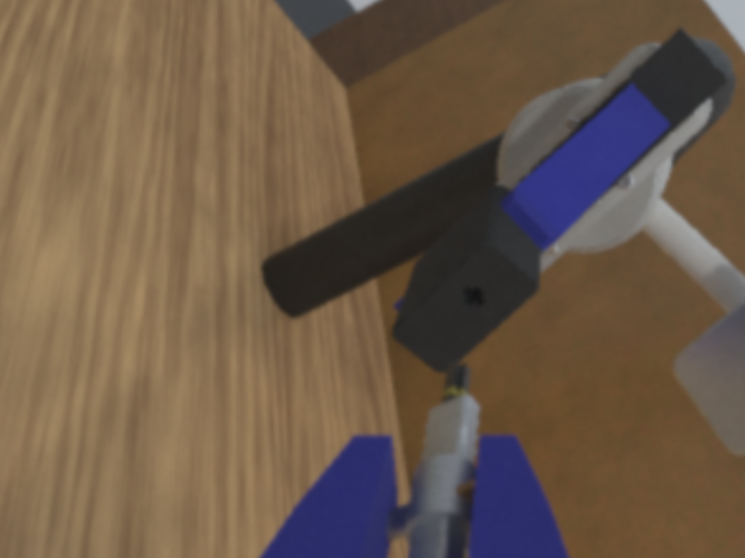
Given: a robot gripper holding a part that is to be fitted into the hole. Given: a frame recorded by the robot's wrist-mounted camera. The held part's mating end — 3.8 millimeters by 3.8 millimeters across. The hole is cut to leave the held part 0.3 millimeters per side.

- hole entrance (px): [473, 297]
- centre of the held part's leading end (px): [458, 370]
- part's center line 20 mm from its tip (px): [448, 458]
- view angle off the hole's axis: 29.8°
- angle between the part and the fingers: 4.1°
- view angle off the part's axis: 39.9°
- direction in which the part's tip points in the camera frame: [-0.01, -0.52, 0.86]

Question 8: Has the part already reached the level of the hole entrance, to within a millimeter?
no
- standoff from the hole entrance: 26.5 mm
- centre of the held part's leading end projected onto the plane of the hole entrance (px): [473, 292]
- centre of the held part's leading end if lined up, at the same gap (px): [458, 375]

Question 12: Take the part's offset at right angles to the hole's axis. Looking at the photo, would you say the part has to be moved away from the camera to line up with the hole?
Yes

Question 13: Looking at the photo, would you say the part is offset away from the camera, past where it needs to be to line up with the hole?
No

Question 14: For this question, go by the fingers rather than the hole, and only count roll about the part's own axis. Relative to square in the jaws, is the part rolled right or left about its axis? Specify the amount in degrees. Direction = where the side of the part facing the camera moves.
Unclear from this view: somewhere between 35.0° left and 0.0°. I'd look again from closer, or from another side.

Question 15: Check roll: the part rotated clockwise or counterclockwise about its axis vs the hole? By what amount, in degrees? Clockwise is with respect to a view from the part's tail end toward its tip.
Can't tell exactly from this view: somewhere between 34.0° clockwise and 1.0° counterclockwise. A closer look or another angle would help.

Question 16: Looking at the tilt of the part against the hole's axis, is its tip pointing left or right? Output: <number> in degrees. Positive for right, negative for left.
-2.7

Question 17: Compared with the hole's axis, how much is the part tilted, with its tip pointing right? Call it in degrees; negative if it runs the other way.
-2.7

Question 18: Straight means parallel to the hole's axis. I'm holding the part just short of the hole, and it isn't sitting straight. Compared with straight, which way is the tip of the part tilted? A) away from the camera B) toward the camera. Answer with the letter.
B

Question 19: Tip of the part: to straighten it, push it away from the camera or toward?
Away
